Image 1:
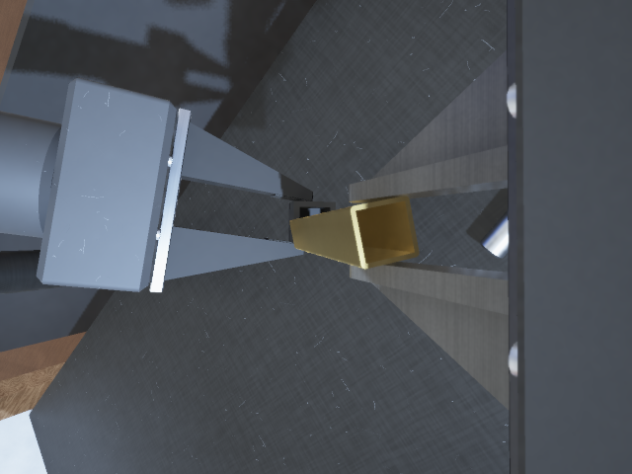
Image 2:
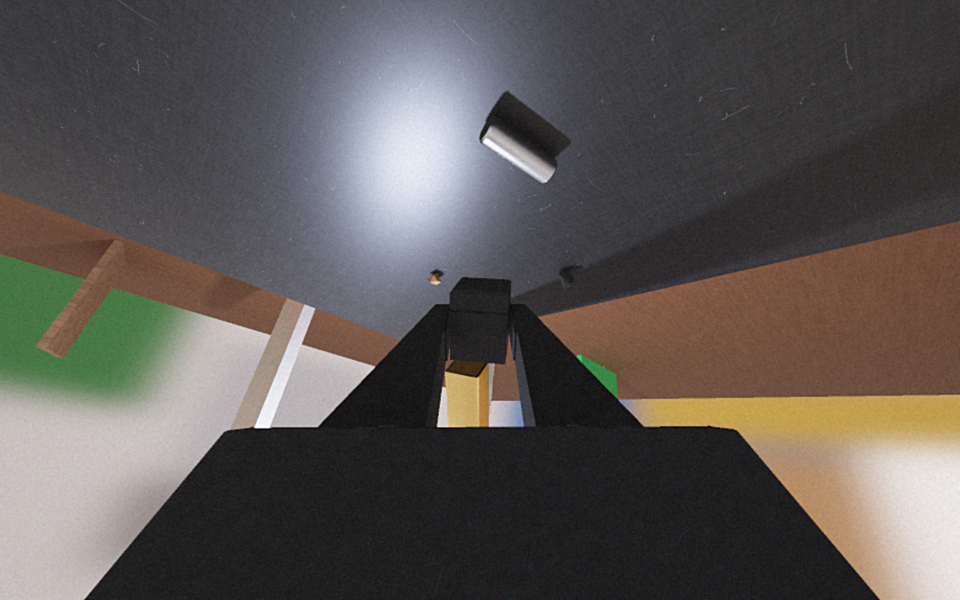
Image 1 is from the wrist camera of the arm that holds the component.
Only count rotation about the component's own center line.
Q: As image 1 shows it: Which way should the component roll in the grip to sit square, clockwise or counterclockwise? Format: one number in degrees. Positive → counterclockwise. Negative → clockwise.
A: -11
